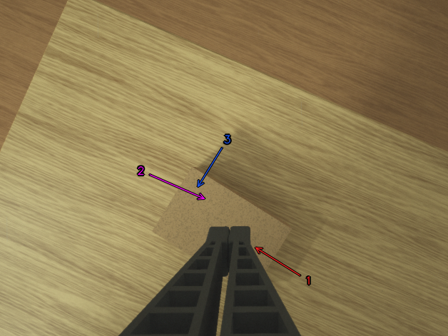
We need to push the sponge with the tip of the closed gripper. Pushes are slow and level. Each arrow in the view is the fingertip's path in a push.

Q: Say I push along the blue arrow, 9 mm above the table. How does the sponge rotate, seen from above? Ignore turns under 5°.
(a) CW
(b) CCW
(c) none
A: b
